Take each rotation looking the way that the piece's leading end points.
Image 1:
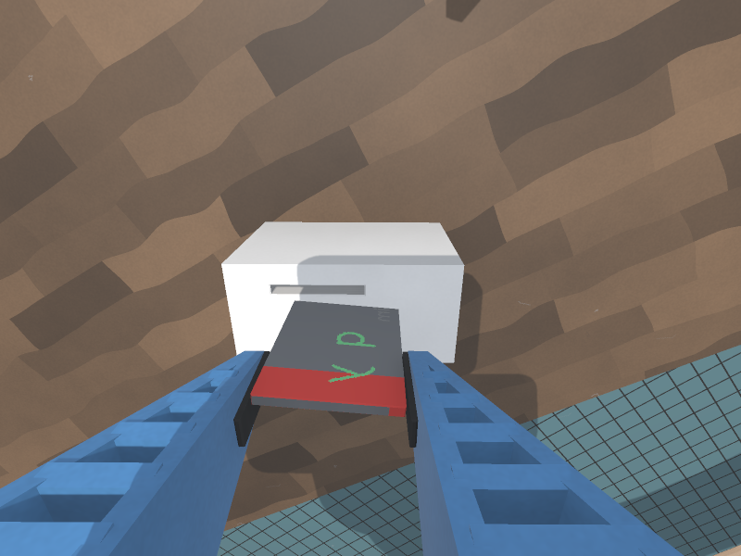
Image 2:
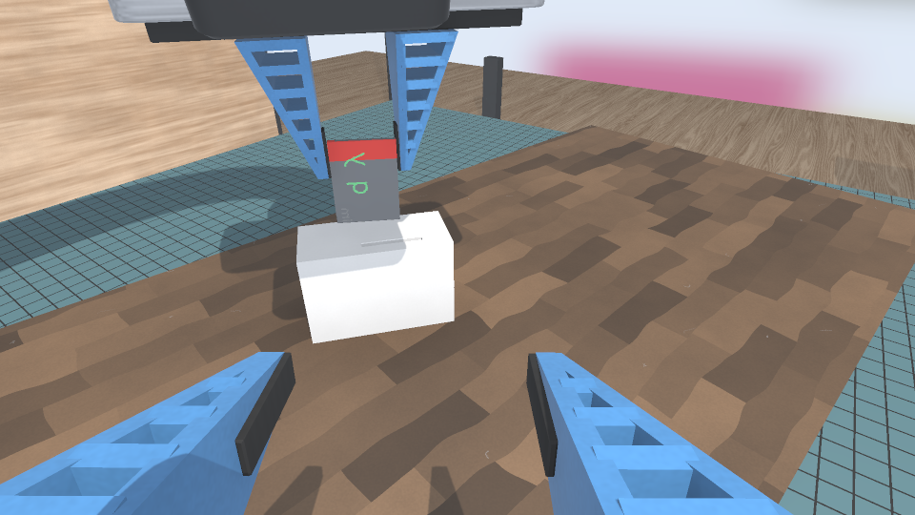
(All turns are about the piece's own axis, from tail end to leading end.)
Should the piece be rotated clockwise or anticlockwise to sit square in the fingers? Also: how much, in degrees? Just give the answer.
5° anticlockwise

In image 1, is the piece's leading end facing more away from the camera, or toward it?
Away

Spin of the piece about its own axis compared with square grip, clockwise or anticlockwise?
Clockwise
